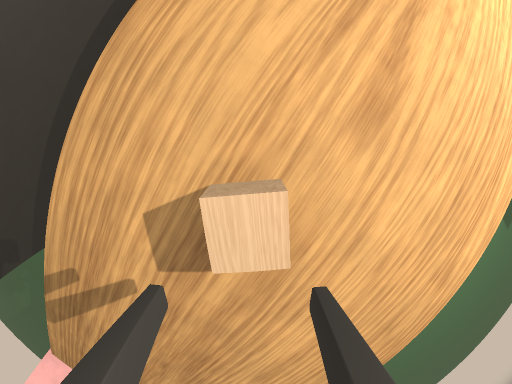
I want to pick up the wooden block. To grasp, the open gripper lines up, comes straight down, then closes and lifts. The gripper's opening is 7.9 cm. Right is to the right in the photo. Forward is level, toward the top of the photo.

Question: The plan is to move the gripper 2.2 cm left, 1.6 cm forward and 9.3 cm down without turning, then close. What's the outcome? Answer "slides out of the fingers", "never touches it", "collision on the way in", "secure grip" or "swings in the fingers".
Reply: collision on the way in

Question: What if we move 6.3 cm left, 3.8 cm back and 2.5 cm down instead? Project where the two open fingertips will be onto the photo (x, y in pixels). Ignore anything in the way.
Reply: [114, 301] and [207, 314]

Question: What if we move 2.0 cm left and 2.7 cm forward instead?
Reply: [124, 251] and [276, 257]

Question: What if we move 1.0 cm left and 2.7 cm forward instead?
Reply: [139, 252] and [297, 255]

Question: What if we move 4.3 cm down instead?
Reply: [185, 257] and [297, 257]

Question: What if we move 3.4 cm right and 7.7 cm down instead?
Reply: [235, 238] and [328, 235]

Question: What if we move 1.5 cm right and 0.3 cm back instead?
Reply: [191, 302] and [335, 299]

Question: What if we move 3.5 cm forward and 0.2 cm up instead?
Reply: [151, 242] and [319, 243]

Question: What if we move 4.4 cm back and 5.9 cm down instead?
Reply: [197, 291] and [289, 291]
